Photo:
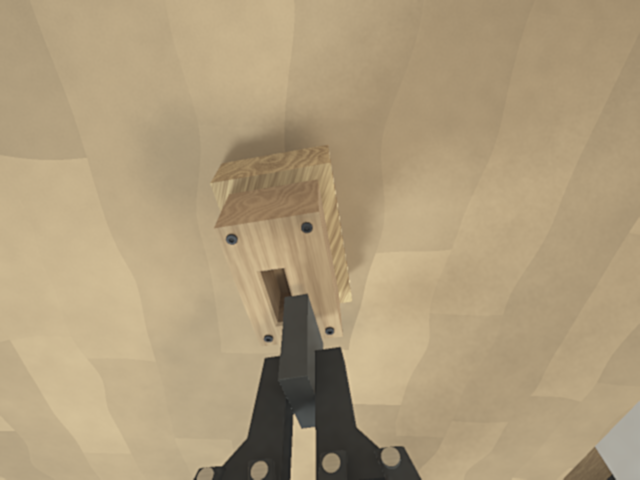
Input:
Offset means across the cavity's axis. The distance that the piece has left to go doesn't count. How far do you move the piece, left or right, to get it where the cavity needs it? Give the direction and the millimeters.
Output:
11 mm left
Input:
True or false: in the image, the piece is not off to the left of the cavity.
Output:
True
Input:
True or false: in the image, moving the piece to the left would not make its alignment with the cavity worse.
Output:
True
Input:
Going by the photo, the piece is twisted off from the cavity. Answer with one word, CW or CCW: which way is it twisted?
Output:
CCW
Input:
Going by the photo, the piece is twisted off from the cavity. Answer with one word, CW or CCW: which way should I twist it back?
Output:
CW
